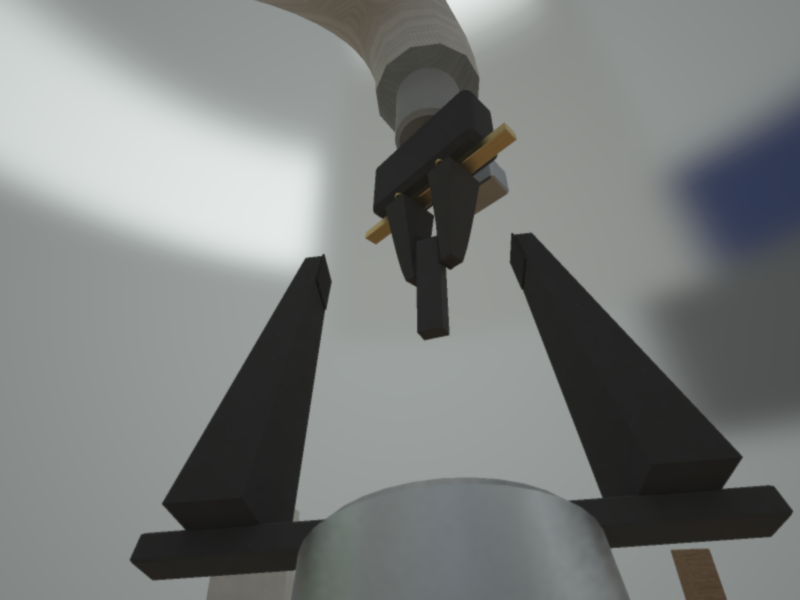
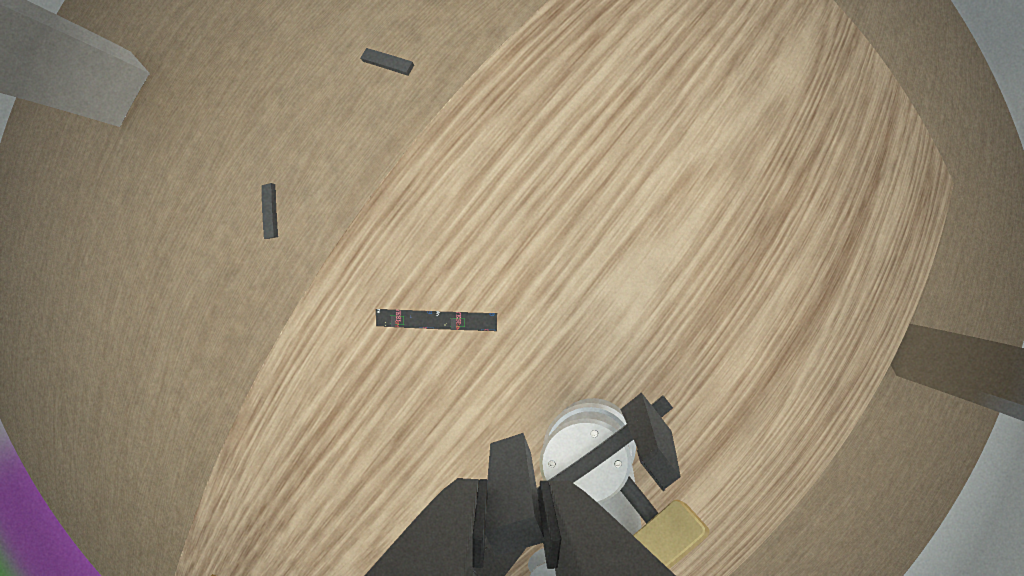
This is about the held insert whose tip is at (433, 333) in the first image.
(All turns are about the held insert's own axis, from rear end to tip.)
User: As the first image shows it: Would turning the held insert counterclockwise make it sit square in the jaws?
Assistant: Yes

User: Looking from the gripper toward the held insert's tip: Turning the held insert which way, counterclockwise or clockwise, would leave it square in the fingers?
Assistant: Clockwise
